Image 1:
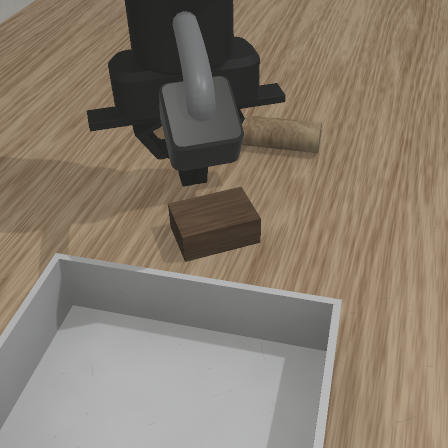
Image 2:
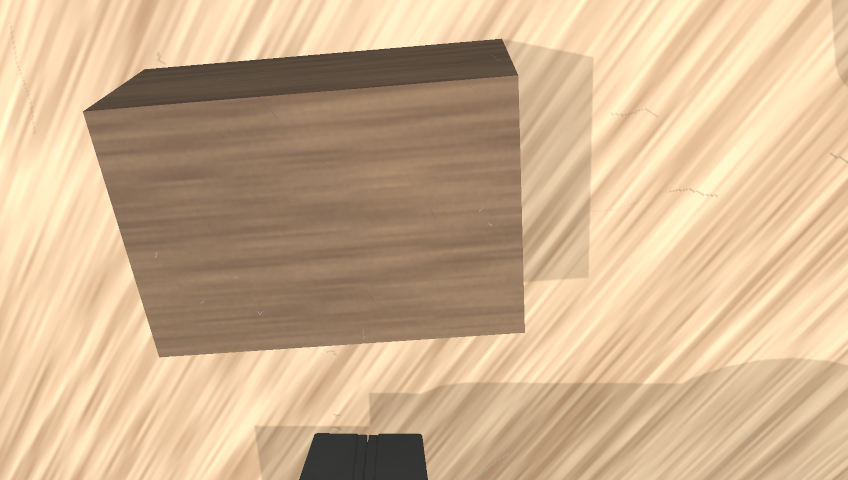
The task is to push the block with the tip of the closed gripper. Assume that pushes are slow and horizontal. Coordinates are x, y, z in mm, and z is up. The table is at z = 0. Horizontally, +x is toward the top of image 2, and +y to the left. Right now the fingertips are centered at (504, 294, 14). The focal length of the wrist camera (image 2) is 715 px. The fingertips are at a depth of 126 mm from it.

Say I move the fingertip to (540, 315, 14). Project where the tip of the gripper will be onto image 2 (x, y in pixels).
(224, 289)

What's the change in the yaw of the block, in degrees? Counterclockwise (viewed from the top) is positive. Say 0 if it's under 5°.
-19
